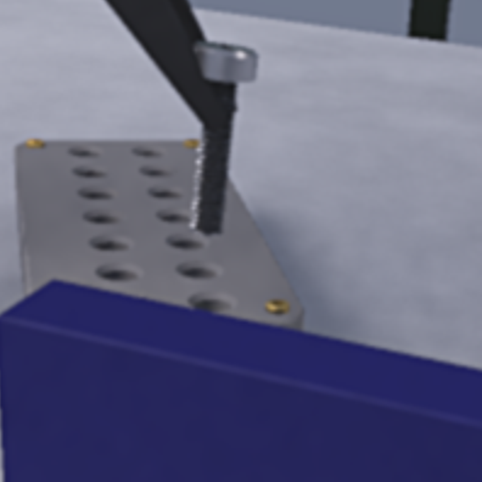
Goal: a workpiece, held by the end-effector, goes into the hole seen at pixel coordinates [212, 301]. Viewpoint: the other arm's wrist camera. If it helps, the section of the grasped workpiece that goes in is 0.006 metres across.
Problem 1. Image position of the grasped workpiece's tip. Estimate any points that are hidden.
(206, 231)
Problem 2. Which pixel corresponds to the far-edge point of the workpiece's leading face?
(206, 227)
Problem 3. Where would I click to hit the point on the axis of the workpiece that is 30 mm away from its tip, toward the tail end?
(224, 63)
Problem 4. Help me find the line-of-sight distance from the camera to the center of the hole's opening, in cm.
24.0 cm
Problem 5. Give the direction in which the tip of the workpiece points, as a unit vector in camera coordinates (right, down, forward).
[-0.15, 0.91, 0.37]
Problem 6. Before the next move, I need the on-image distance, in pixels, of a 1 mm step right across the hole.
5.3
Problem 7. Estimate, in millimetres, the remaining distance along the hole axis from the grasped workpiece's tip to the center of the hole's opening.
16.3 mm
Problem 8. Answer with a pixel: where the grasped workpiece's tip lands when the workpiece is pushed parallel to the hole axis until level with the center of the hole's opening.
(204, 314)
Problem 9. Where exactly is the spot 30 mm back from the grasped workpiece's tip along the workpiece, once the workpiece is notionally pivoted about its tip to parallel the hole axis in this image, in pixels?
(210, 65)
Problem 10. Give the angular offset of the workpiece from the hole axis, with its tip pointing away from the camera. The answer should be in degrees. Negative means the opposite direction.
-5
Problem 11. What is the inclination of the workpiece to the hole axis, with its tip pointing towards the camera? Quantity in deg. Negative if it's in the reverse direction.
5
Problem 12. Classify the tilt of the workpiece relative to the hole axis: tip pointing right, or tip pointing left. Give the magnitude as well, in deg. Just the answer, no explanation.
Left, 5°
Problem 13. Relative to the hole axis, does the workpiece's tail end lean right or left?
Right
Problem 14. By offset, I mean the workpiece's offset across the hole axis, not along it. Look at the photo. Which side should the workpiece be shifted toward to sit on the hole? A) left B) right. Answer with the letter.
B
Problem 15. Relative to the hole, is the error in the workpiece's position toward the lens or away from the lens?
Toward the lens
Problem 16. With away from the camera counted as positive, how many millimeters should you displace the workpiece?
6.0 mm
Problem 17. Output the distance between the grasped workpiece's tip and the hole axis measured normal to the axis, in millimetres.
6.2 mm
